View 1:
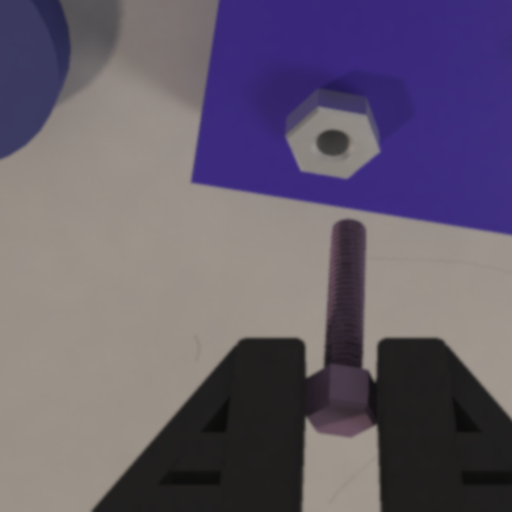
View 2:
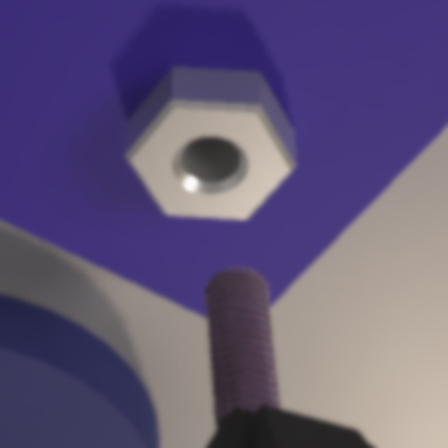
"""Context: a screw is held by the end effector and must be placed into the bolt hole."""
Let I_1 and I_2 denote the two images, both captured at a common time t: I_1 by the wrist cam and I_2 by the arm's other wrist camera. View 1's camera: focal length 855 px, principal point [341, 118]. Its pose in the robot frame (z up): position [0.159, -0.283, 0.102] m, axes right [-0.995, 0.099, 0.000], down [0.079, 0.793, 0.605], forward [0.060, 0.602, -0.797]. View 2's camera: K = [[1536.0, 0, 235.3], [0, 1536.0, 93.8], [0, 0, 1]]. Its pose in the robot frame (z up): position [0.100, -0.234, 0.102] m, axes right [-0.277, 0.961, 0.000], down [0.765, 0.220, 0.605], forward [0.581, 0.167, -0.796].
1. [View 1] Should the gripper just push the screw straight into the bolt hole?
No. Tilt the screw's back end 2.2 degrees to the right and 5.2 degrees nearer to the camera, pivoting on its tip. Shift the screw 2 mm to the left and 1 mm nearer to the camera. Then push it straight in.
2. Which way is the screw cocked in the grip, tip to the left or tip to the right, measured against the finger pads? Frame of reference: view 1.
right
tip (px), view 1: [349, 229]
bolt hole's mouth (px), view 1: [332, 145]
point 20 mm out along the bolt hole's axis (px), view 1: [331, 265]
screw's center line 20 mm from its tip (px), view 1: [342, 390]
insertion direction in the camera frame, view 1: [0.00, -0.60, 0.80]
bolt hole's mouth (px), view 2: [210, 165]
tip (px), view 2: [235, 287]
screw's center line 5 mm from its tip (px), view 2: [241, 349]
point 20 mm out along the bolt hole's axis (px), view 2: [206, 380]
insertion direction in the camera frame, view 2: [0.00, -0.60, 0.80]
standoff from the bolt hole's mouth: 13 mm
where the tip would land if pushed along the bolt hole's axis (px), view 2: [235, 150]
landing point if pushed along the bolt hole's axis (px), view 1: [348, 153]
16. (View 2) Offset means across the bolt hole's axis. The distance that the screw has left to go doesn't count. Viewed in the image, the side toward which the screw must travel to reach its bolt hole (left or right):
Left
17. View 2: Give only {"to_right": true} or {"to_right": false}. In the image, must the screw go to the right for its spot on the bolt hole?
{"to_right": false}
